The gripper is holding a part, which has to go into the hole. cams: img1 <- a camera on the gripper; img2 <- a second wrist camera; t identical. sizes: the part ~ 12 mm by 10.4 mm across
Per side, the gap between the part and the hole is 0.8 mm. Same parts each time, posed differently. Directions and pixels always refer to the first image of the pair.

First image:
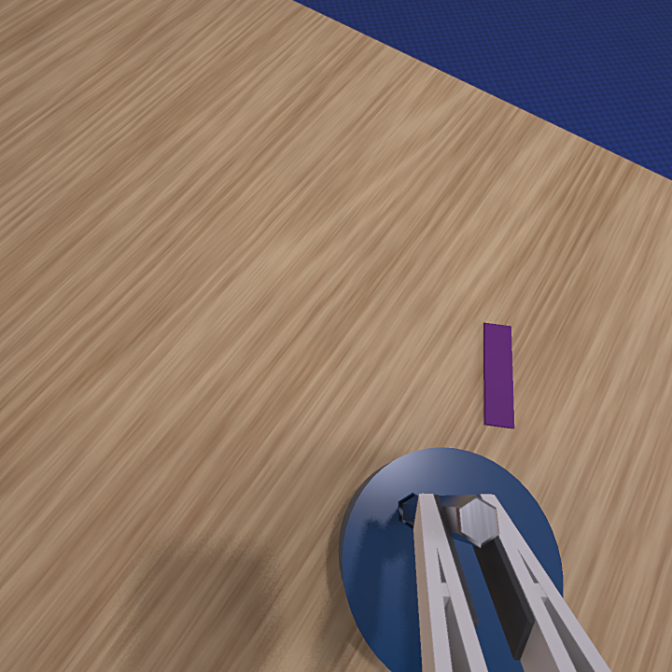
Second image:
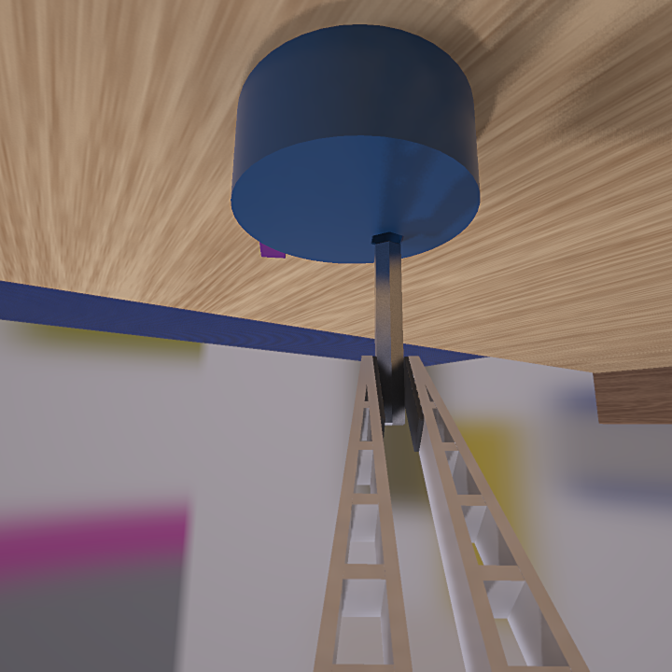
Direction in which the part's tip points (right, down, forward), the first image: [-0.04, 0.37, 0.93]

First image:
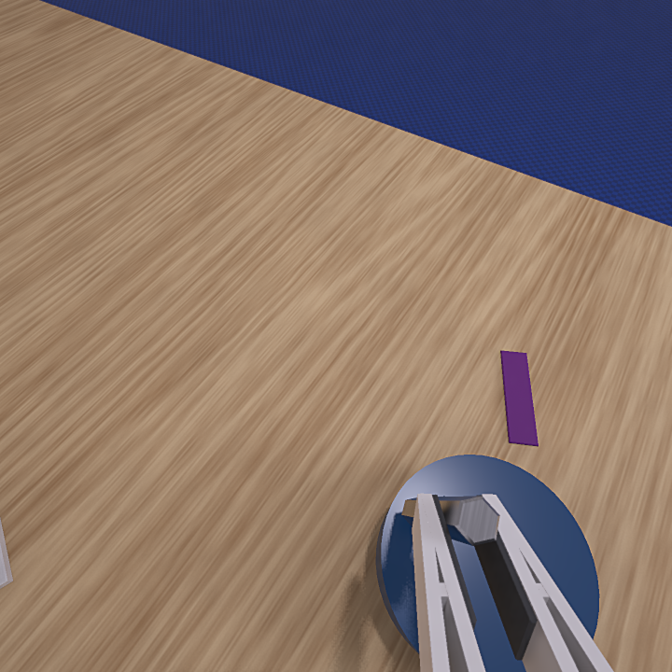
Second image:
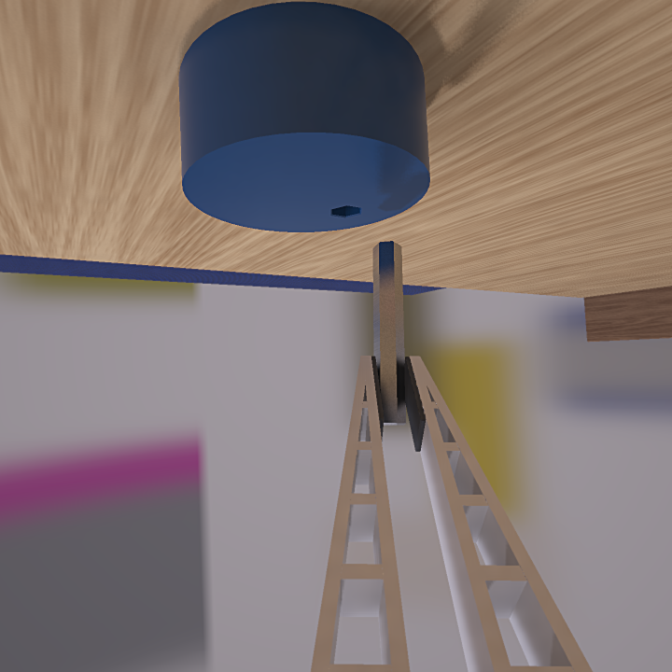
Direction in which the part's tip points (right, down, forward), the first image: [-0.04, 0.37, 0.93]

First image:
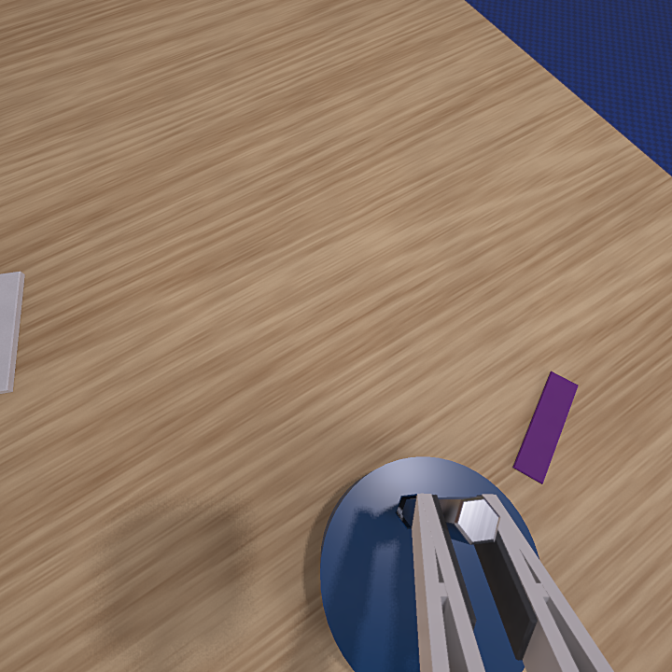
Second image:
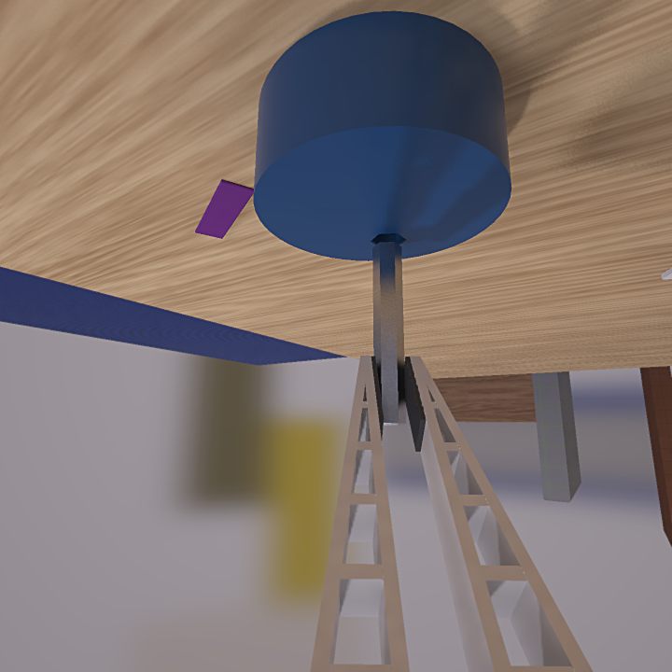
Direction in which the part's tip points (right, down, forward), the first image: [-0.03, 0.37, 0.93]

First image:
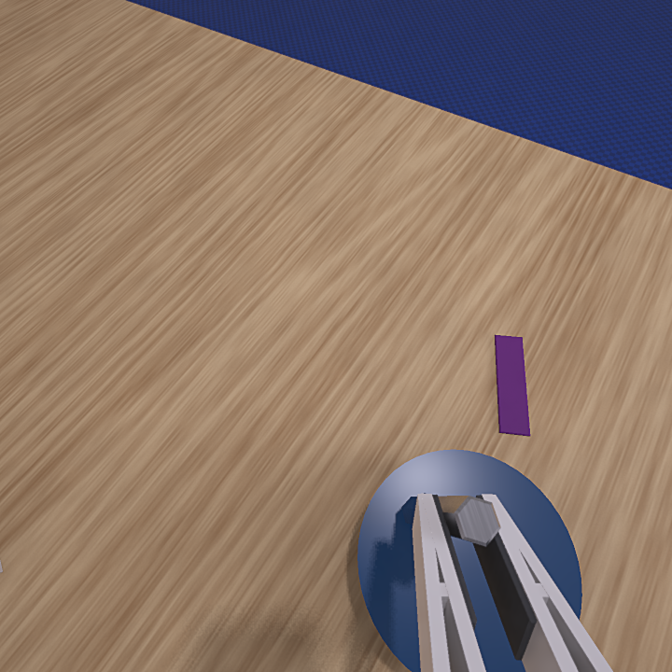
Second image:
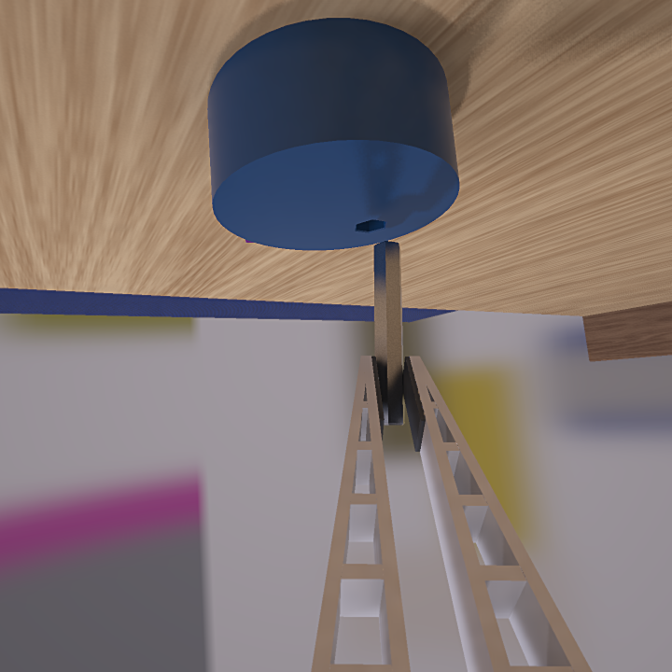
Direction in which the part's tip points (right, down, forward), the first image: [-0.04, 0.37, 0.93]
